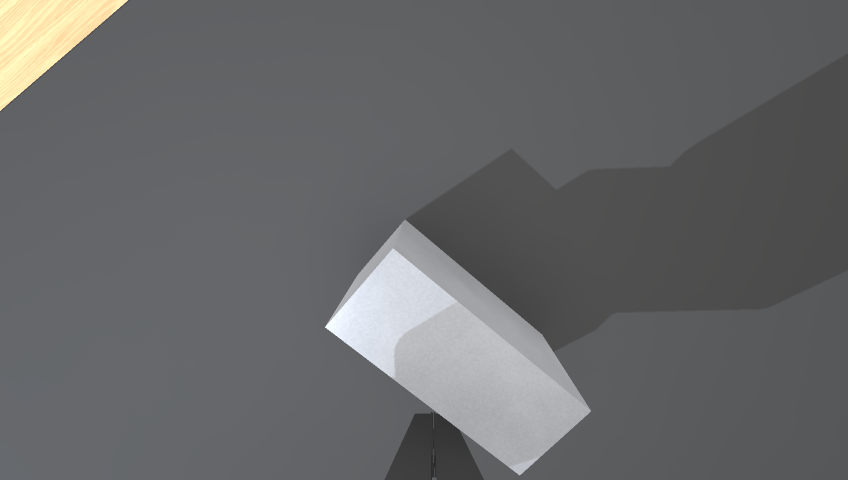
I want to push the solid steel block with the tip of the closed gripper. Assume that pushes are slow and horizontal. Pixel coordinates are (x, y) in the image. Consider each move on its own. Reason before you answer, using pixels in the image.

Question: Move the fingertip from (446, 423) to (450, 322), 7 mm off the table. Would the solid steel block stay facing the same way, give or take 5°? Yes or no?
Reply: Center of mass: (455, 331)
The line of the push goes through the center of mass.
The fingertip meets that side 39° from head-on, so it slides along it, and the force ends up right of the center of mass.
That turns it counterclockwise.
Answer: No

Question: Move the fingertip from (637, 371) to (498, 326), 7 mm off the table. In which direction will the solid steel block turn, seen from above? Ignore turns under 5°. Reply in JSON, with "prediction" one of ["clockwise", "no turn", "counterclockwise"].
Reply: Center of mass: (455, 331)
The line of the push goes through the center of mass.
That leaves almost no lever to turn it.
Answer: {"prediction": "no turn"}

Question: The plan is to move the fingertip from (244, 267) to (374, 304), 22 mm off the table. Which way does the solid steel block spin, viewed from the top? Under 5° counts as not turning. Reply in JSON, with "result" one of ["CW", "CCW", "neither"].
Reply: Center of mass: (455, 331)
Looking along the push, its line passes 1 mm left of the center of mass.
That leaves almost no lever to turn it.
Answer: {"result": "neither"}

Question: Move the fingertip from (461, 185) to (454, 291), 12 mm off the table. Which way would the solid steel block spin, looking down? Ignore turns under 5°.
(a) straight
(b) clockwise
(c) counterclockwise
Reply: Center of mass: (455, 331)
The line of the push goes through the center of mass.
The fingertip meets that side 38° from head-on, so it slides along it, and the force ends up right of the center of mass.
That turns it counterclockwise.
Answer: c
